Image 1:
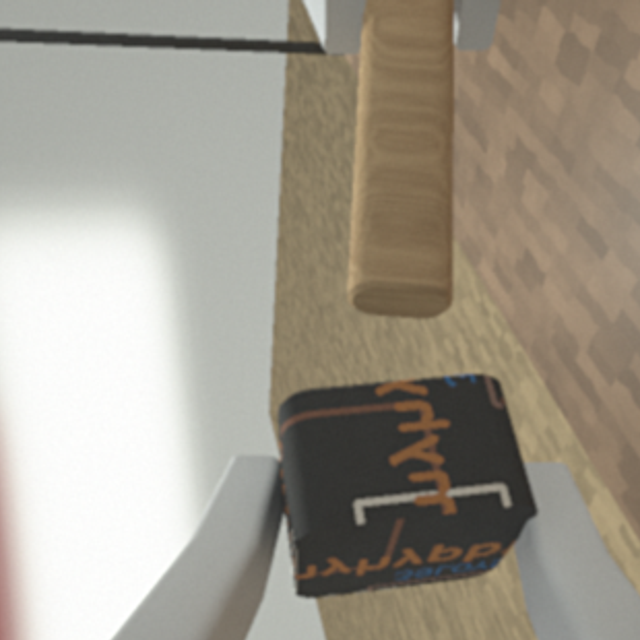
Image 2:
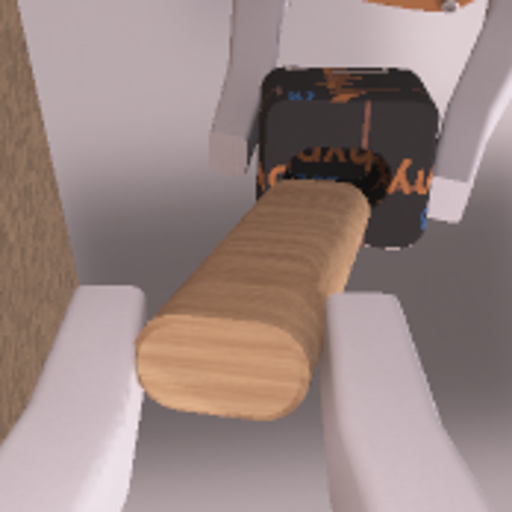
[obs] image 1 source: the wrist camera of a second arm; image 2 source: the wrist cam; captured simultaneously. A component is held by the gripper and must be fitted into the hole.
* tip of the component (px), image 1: (399, 304)
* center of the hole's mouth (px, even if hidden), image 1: (391, 433)
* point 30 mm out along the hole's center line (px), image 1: (365, 310)
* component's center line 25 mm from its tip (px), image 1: (402, 202)
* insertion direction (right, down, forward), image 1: [0.15, 0.90, -0.41]
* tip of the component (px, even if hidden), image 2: (315, 209)
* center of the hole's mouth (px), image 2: (336, 180)
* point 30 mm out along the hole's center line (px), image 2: (346, 230)
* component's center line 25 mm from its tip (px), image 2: (298, 237)
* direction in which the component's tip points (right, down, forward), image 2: [0.26, -0.32, 0.91]
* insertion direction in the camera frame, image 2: [0.08, -0.48, 0.87]
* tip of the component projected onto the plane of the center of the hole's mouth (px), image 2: (308, 164)
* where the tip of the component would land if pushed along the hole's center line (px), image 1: (427, 421)

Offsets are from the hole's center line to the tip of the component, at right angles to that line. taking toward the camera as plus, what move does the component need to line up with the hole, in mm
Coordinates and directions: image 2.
-5 mm

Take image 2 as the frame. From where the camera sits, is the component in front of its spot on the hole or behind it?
in front

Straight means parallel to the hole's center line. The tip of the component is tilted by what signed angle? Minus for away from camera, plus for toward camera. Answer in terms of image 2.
-11°

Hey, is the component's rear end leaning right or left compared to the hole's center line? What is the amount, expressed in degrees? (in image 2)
8° left
